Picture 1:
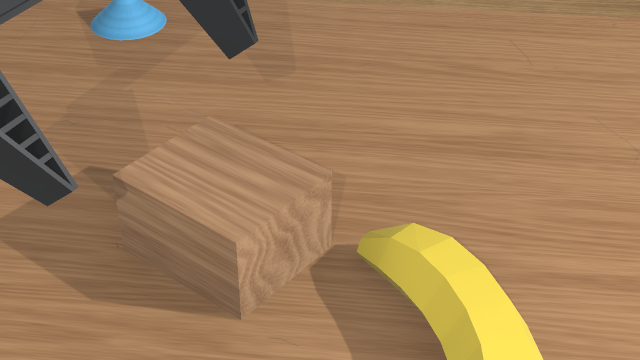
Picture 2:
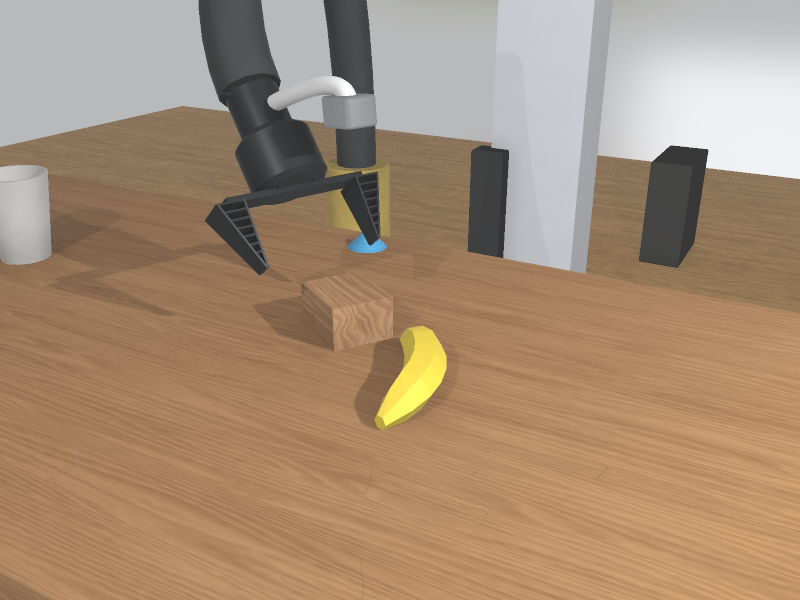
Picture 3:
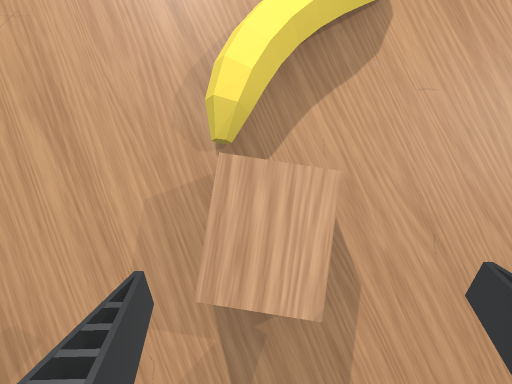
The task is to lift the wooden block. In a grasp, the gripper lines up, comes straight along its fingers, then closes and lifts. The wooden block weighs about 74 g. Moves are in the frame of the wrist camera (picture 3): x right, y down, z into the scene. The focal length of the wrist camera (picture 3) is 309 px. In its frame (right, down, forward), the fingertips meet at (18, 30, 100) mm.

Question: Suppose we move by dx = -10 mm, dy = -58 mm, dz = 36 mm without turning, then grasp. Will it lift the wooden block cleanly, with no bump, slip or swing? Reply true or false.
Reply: false
